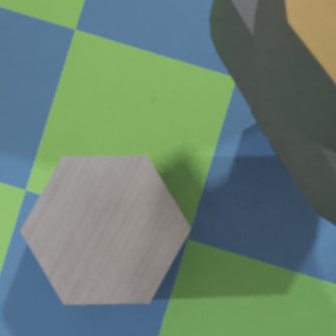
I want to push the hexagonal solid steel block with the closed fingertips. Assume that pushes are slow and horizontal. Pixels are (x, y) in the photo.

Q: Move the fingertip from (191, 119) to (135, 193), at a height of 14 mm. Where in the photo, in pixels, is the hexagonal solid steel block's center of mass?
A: (107, 231)

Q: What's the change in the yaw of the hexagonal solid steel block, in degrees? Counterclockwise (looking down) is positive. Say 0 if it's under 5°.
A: 0
